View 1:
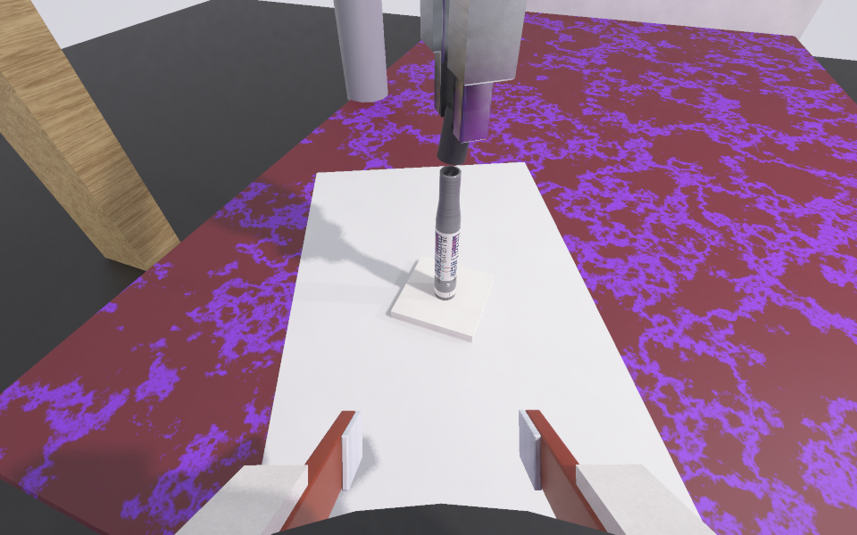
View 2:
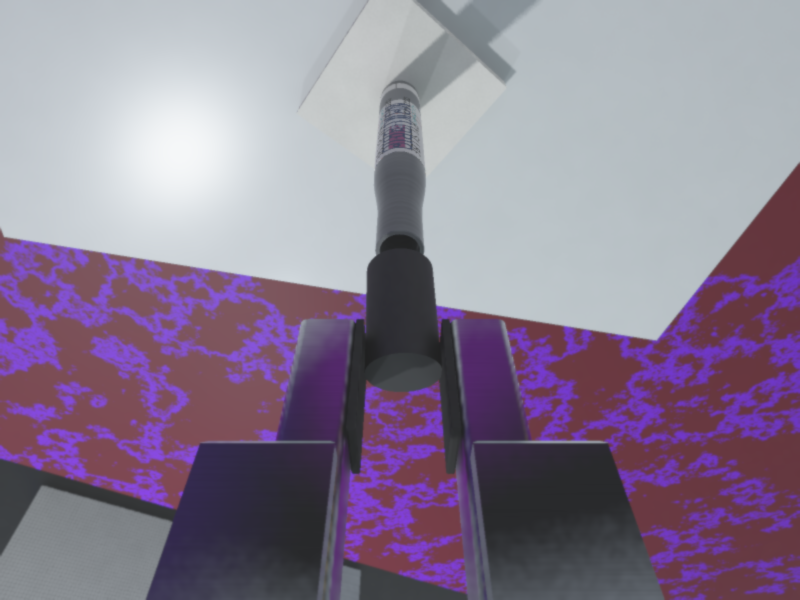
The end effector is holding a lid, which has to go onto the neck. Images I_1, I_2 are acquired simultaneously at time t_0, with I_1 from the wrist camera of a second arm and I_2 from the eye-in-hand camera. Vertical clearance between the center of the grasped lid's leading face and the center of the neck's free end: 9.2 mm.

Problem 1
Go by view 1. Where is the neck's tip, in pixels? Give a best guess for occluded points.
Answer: [450, 171]

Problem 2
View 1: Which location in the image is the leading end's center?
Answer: [450, 158]

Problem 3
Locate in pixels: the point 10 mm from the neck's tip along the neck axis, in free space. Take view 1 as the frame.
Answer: [451, 157]

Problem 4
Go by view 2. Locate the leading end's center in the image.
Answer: [399, 270]

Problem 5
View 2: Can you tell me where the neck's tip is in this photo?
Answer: [399, 251]

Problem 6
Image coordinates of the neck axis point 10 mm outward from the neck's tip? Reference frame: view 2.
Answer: [399, 272]

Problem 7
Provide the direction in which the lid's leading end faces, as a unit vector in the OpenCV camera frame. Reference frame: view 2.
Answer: [-0.03, -0.78, 0.62]

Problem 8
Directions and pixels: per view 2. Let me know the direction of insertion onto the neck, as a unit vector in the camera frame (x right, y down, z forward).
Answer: [0.00, -0.66, 0.75]

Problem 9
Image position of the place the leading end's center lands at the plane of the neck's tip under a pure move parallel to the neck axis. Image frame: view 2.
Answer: [399, 250]

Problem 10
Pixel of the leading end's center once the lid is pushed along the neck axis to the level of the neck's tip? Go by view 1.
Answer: [450, 171]

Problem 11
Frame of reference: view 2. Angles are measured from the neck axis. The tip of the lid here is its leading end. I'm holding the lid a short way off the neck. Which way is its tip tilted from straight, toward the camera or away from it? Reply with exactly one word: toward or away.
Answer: toward

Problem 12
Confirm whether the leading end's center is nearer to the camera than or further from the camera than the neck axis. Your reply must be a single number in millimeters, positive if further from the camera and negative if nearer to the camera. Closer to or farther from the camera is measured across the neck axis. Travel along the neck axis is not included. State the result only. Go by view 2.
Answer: -0.1

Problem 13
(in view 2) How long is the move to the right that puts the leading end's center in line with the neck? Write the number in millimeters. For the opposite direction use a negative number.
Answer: 0.0
